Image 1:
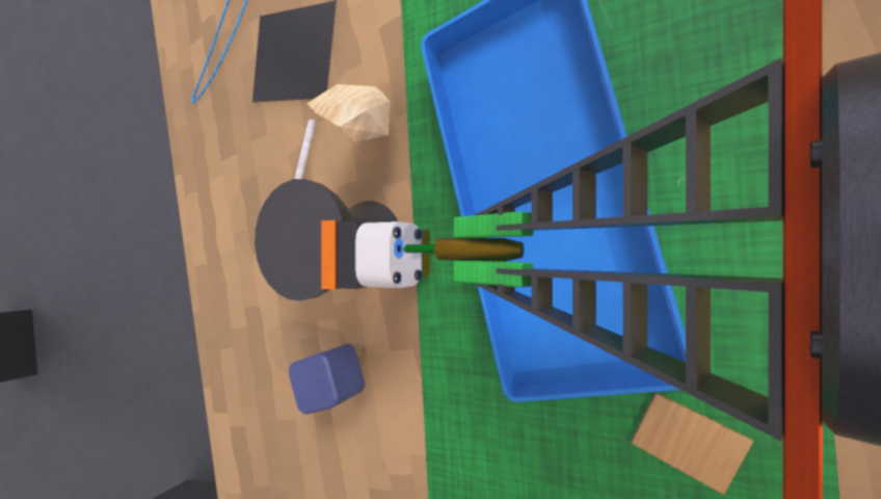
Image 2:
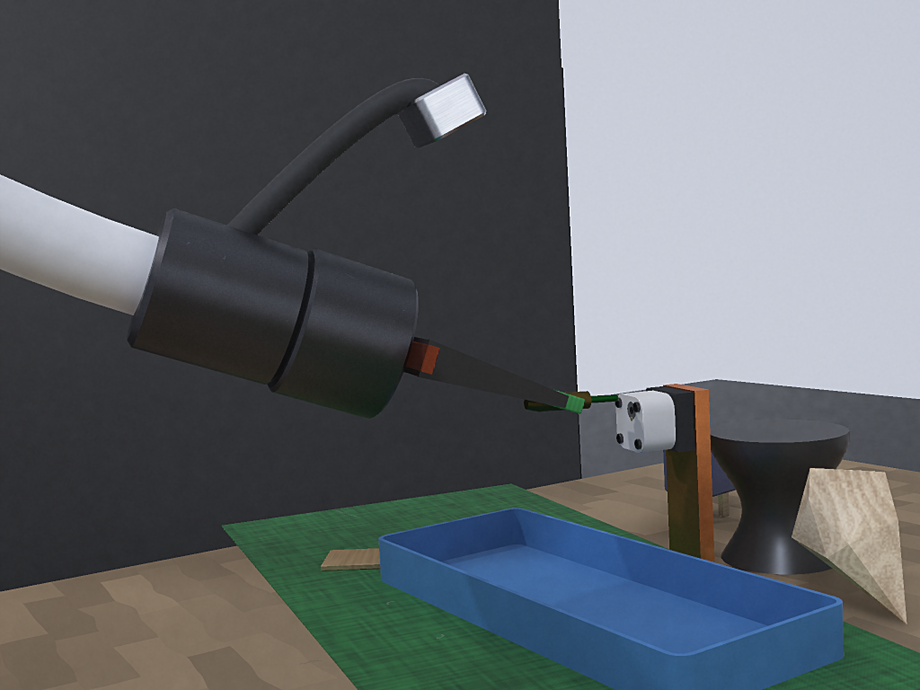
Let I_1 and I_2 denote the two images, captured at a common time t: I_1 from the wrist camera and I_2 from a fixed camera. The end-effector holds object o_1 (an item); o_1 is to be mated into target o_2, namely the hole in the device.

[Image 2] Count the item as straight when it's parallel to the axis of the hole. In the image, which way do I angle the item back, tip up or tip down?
Tip up

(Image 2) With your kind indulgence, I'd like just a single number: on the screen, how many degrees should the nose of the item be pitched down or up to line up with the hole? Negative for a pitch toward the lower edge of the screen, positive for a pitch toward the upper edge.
+2°

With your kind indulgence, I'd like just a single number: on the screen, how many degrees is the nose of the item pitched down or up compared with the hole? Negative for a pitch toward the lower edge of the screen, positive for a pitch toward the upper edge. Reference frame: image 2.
-2°

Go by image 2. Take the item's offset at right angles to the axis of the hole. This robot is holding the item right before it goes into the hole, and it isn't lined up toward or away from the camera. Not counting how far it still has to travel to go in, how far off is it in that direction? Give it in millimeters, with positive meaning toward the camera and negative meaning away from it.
+1.2 mm

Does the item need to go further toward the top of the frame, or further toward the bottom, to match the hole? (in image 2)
Further toward the bottom
